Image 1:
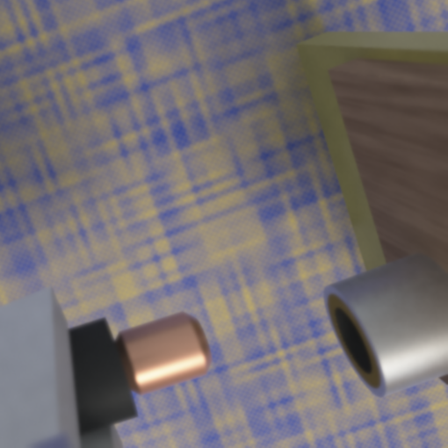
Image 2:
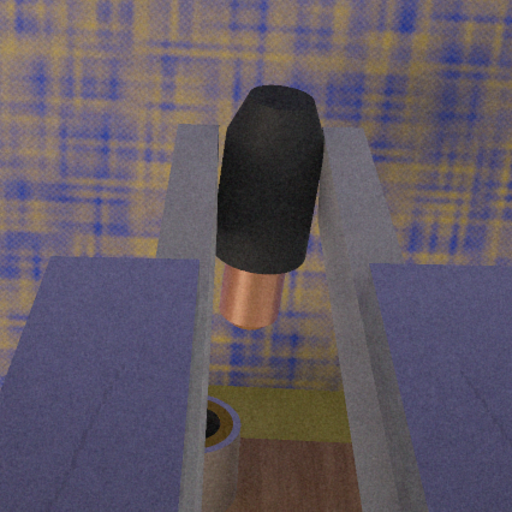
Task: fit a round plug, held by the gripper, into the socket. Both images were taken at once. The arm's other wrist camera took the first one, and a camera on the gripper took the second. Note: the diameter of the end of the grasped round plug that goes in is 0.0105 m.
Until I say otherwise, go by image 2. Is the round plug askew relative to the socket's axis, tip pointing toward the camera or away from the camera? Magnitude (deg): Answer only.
away, 3°
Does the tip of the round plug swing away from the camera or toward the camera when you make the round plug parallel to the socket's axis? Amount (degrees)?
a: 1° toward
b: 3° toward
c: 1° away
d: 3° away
b
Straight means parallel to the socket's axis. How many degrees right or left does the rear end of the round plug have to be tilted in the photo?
4° left.
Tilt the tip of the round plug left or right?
Right
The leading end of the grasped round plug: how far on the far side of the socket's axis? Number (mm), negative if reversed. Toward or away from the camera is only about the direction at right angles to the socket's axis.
-0.1
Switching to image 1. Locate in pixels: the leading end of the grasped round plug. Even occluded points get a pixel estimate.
(202, 339)
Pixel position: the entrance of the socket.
(352, 340)
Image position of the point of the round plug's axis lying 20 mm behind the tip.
(85, 377)
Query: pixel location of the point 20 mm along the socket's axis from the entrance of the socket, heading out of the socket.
(236, 382)
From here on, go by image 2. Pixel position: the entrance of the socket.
(189, 422)
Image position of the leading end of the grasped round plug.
(247, 317)
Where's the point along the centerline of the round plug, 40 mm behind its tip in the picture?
(280, 109)
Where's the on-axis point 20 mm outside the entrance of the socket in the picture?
(194, 328)
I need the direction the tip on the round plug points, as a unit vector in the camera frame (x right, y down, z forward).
[-0.13, 0.90, 0.43]
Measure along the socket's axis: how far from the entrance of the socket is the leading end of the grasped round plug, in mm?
22.7 mm
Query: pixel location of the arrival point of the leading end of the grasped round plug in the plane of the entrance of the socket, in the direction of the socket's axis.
(240, 425)
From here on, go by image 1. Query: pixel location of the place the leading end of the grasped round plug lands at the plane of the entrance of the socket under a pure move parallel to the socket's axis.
(337, 290)
